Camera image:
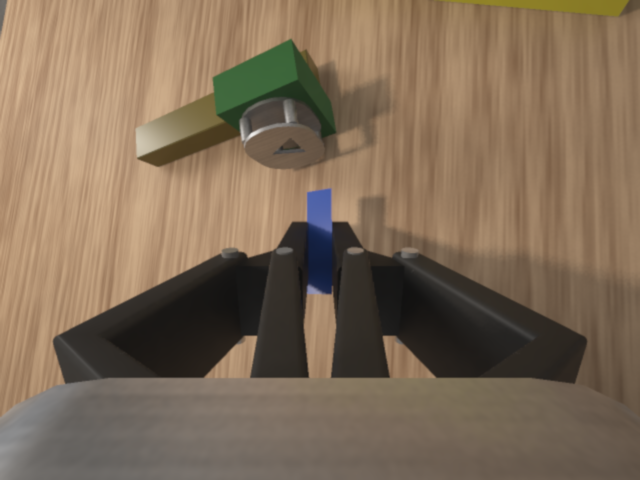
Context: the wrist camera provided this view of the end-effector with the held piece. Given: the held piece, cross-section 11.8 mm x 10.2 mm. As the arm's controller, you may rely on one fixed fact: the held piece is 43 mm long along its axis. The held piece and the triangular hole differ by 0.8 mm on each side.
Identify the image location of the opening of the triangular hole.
(289,148)
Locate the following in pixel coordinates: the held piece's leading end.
(323,192)
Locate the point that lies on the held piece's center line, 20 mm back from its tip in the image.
(323,238)
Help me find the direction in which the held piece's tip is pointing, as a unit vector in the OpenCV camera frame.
[0.00, -0.99, 0.11]
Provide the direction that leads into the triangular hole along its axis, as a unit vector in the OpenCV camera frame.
[-0.15, -0.97, 0.18]
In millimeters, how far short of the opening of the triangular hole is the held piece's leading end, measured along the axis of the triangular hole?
24.0 mm
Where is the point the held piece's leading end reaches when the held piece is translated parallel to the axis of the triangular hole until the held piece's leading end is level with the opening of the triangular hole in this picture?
(314,141)
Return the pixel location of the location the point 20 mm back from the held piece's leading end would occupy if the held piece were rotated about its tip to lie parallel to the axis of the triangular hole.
(330,237)
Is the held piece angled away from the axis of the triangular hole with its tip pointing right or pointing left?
right
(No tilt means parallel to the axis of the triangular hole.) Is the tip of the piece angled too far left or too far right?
Too far right
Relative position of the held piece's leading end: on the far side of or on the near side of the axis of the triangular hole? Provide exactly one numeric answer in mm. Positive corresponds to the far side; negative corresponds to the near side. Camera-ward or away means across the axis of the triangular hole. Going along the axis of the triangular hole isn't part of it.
-3.1
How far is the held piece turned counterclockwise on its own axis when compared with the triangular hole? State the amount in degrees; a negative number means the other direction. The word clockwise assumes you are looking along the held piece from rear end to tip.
-22
